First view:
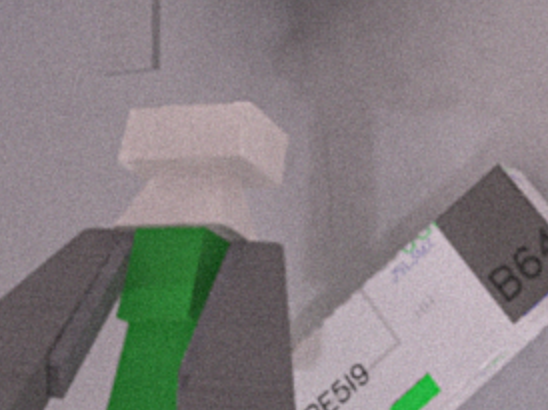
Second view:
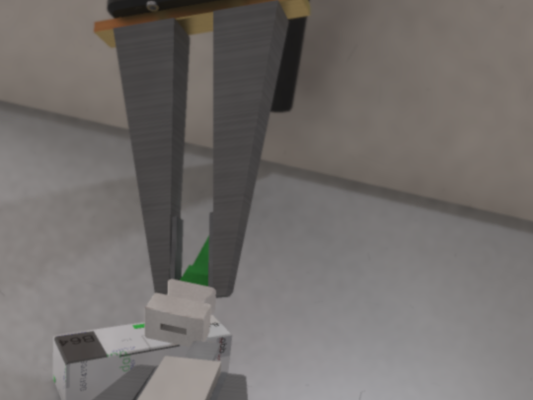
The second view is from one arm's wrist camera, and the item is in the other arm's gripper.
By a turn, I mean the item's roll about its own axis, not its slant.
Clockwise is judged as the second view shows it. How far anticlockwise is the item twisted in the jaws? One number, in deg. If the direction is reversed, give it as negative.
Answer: -21
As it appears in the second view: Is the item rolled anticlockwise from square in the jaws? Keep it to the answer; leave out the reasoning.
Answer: no
